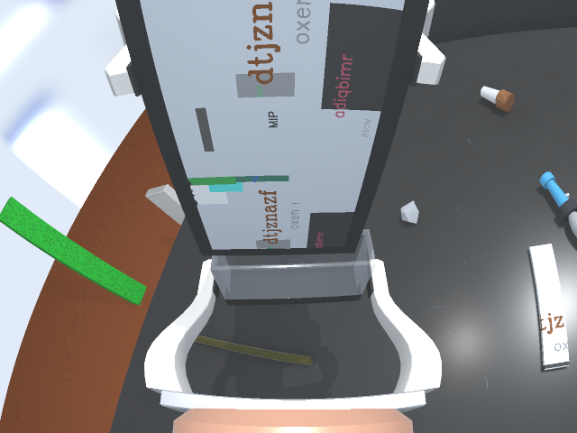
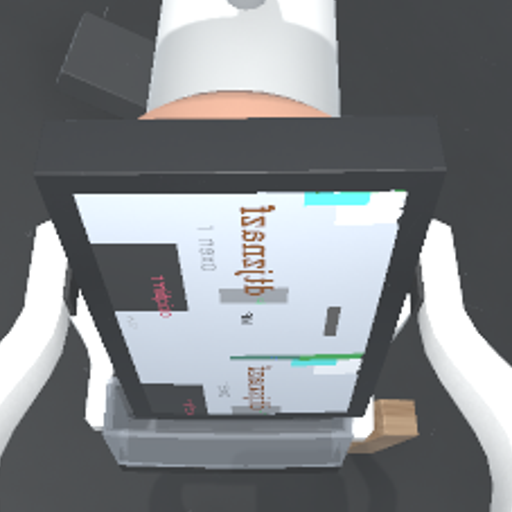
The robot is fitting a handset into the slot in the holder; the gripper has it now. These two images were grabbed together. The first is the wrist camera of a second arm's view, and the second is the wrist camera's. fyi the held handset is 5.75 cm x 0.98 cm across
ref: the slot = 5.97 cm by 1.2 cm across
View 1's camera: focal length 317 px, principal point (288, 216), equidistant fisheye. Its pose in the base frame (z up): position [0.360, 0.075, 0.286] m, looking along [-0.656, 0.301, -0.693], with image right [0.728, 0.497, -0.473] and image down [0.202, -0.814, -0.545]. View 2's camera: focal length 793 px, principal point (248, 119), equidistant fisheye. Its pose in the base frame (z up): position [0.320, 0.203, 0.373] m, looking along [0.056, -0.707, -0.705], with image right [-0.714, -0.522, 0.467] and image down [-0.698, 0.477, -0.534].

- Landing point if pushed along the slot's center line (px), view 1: (278, 250)

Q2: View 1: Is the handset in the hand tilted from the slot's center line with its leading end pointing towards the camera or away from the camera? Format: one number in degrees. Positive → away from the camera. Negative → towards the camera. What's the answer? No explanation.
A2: 0.3
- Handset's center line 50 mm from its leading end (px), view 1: (275, 140)
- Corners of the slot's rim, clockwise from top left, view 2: (114, 384), (342, 385), (344, 428), (111, 427)
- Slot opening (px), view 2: (227, 408)
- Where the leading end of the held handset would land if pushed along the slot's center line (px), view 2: (249, 407)
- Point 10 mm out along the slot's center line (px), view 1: (293, 235)
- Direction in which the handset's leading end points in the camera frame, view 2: [0.02, 0.64, 0.77]
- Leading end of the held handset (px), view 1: (278, 244)
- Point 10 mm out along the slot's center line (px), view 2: (227, 395)
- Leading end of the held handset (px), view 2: (250, 401)

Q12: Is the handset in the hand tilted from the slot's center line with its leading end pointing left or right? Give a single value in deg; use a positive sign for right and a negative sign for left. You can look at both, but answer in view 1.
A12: -1.2
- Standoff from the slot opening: 4.5 mm
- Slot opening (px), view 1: (293, 249)
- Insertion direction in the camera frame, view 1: [0.01, 0.60, 0.80]
